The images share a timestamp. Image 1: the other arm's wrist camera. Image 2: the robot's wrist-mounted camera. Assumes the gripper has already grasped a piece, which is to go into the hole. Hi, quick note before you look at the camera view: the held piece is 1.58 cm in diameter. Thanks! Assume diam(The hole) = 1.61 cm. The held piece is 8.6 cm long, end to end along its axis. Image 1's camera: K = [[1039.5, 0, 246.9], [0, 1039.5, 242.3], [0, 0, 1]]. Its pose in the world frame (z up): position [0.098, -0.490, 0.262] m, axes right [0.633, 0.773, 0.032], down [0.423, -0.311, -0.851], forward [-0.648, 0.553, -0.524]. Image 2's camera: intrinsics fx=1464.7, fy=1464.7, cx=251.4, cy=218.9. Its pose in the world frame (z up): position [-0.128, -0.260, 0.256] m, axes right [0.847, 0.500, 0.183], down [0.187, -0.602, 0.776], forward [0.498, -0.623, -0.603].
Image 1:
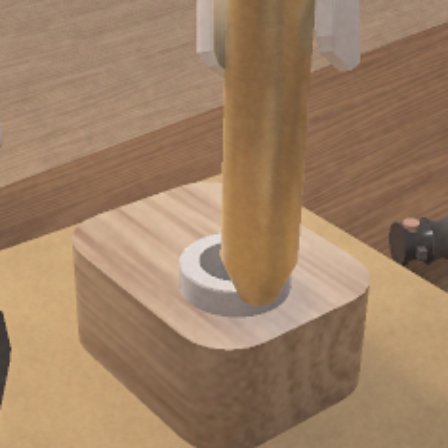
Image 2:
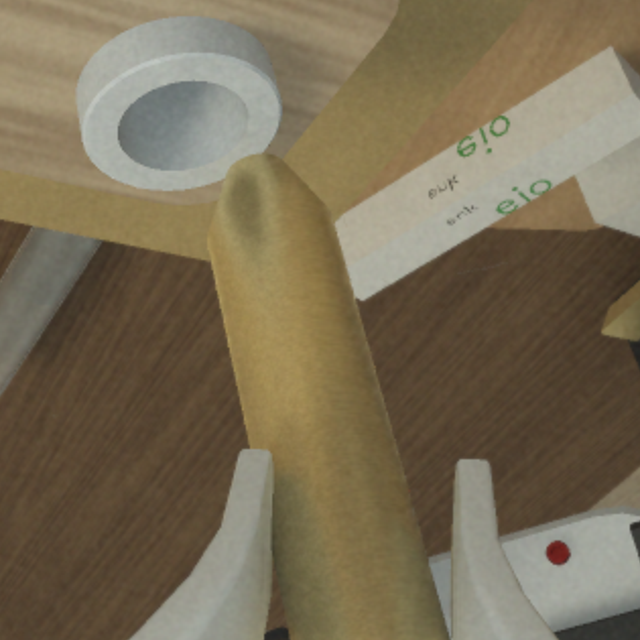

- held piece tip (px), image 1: [257, 294]
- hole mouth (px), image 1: [235, 260]
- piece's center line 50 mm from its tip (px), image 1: [267, 69]
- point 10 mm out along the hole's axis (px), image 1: [236, 221]
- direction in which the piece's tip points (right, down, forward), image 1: [-0.03, 0.85, 0.52]
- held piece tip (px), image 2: [256, 174]
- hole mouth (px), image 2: [183, 127]
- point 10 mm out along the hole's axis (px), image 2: [196, 190]
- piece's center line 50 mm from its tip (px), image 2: [342, 529]
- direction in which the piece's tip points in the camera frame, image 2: [-0.18, -0.78, 0.60]
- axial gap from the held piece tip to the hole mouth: 0.2 mm
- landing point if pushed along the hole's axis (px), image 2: [256, 173]
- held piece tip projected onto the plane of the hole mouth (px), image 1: [257, 295]
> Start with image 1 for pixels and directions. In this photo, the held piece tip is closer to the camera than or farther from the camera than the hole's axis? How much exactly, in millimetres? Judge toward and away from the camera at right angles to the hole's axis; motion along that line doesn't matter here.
closer, 13.0 mm
